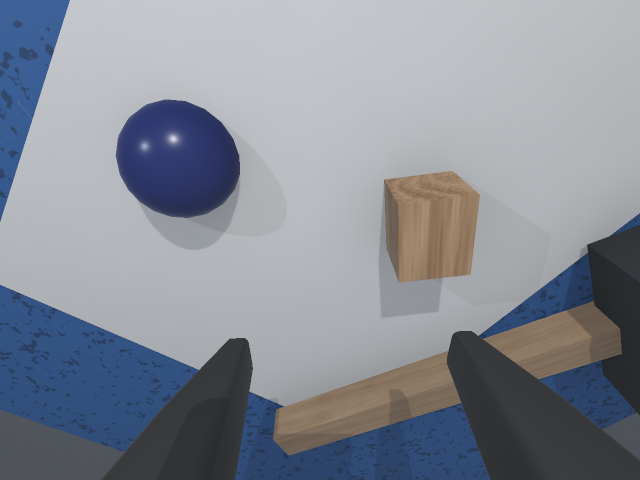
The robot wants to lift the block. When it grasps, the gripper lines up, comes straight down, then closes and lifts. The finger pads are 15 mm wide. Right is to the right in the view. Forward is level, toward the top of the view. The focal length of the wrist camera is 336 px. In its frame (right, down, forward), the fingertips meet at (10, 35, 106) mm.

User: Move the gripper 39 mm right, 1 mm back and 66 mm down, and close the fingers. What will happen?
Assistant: It's held firmly, and lifts cleanly.

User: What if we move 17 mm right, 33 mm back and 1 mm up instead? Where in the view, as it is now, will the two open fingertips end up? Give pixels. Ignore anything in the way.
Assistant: (305, 419) and (479, 413)

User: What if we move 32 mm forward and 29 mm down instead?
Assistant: (254, 221) and (437, 215)

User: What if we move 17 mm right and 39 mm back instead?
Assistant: (306, 425) and (474, 420)

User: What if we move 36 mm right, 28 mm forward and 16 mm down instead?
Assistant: (363, 249) and (561, 243)
